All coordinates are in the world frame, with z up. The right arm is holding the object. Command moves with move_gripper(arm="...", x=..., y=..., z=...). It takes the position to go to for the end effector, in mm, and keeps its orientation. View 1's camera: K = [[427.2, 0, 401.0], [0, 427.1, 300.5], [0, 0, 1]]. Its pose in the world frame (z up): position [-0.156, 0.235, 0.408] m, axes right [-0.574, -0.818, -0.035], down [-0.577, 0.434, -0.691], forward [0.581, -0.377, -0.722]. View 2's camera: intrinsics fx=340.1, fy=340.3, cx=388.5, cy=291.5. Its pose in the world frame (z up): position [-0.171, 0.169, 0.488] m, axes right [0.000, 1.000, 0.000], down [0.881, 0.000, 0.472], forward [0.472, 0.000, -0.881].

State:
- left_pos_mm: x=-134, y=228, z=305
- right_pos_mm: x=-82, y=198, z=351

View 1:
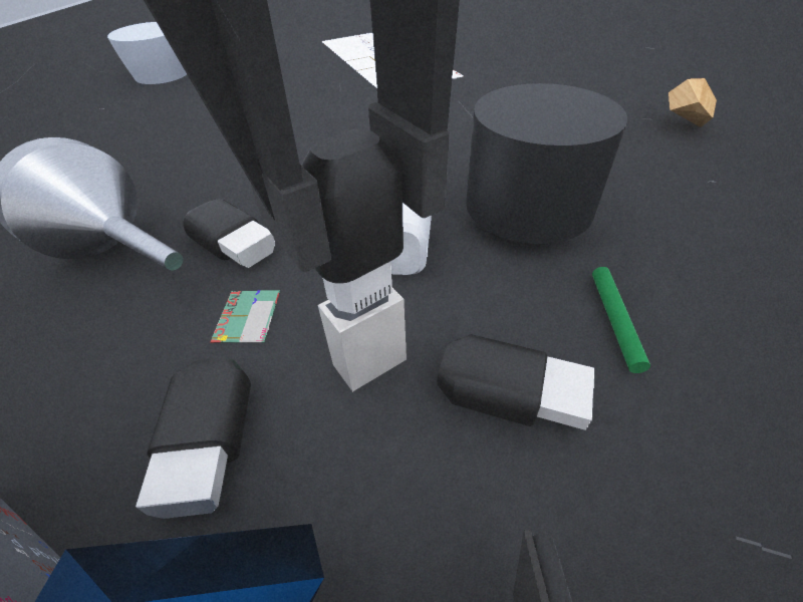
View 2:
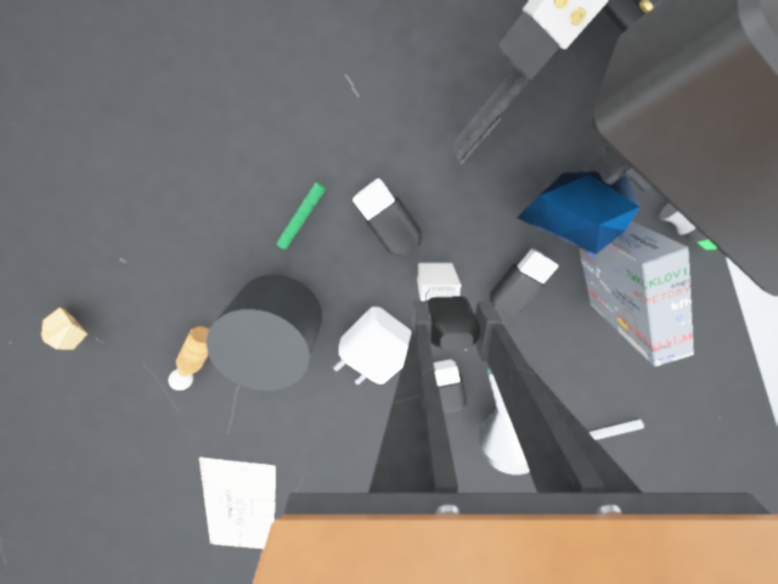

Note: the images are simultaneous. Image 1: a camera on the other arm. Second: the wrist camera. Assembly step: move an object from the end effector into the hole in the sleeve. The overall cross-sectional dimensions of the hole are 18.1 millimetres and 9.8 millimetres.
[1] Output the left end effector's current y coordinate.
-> 228

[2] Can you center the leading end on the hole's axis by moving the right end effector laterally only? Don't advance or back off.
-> move_gripper(arm="right", x=-79, y=198, z=351)

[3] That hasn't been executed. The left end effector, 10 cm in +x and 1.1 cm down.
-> move_gripper(arm="left", x=-34, y=228, z=294)
